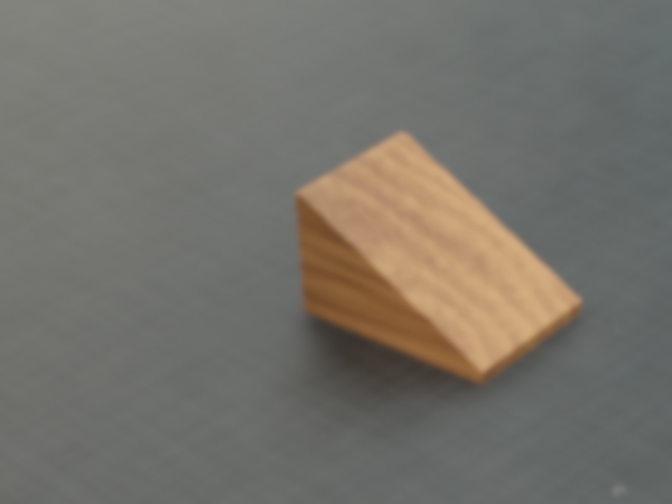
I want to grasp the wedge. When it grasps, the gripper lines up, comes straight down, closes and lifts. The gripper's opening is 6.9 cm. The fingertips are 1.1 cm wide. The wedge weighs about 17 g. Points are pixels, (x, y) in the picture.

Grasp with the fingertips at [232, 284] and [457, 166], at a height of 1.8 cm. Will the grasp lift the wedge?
Yes
